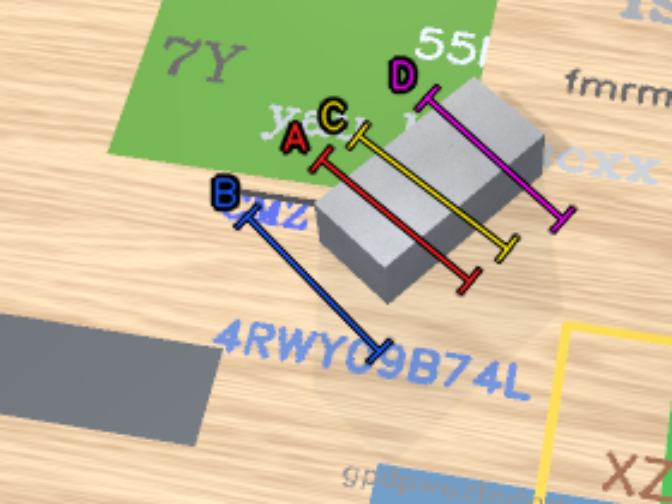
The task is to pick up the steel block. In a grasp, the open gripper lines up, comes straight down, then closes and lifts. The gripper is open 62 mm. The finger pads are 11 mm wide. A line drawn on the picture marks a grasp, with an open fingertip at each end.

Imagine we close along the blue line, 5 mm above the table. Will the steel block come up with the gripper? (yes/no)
no
